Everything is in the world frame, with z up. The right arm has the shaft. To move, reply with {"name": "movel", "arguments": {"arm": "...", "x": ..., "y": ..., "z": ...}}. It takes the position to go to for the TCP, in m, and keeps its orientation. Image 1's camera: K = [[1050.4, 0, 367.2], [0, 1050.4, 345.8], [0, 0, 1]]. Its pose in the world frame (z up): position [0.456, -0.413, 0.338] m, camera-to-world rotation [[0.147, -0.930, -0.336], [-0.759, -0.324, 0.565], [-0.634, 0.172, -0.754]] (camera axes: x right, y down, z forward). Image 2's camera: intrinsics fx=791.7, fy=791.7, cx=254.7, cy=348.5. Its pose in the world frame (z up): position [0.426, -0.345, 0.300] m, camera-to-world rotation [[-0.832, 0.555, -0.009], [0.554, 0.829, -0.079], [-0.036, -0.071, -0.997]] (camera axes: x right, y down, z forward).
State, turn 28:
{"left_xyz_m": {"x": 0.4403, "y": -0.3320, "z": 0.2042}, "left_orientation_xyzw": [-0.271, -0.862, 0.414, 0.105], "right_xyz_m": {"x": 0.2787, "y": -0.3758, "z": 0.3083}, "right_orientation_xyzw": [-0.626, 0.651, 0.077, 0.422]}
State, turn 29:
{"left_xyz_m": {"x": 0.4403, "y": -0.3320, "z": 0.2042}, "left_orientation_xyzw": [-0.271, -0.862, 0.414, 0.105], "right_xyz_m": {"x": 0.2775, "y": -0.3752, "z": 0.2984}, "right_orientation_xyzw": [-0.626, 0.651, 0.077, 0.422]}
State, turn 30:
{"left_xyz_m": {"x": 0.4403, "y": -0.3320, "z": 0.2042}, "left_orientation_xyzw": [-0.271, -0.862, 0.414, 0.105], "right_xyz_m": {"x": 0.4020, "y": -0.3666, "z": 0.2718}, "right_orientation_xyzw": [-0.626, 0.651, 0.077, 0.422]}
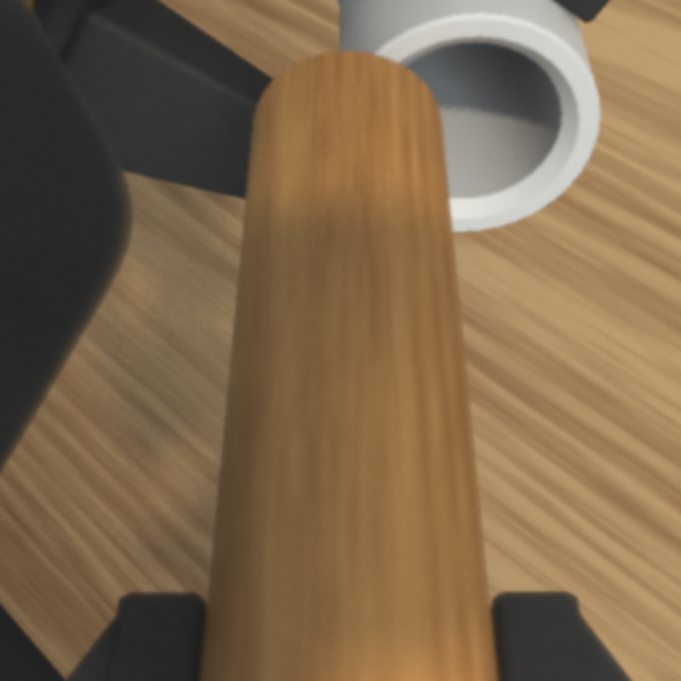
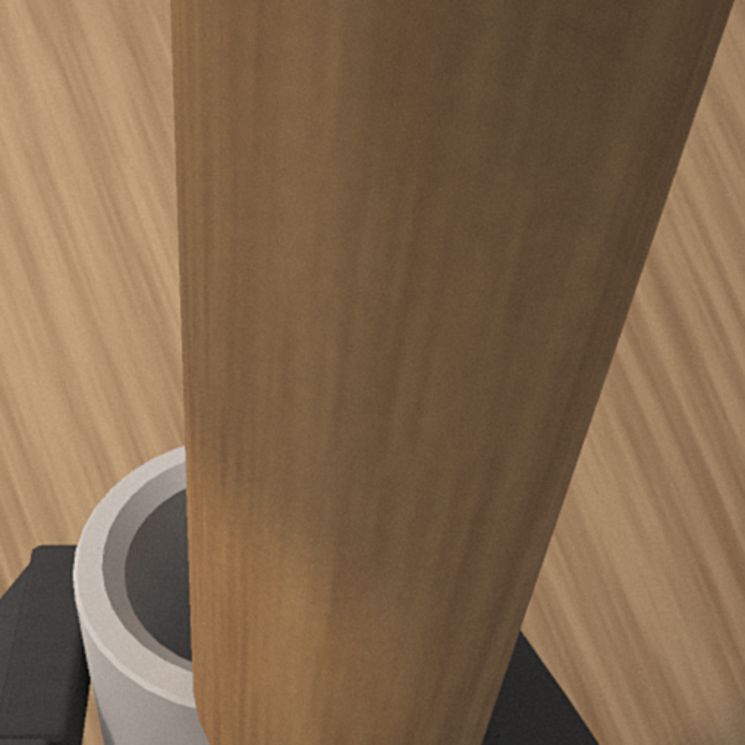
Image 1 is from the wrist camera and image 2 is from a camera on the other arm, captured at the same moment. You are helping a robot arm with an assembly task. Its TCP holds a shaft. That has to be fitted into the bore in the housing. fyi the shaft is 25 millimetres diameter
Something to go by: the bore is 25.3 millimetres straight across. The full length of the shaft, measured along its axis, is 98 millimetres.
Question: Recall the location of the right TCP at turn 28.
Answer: {"x": 0.2787, "y": -0.3758, "z": 0.3083}
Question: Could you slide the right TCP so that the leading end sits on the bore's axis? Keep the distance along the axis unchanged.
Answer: {"name": "movel", "arguments": {"arm": "right", "x": 0.4038, "y": -0.3786, "z": 0.2612}}
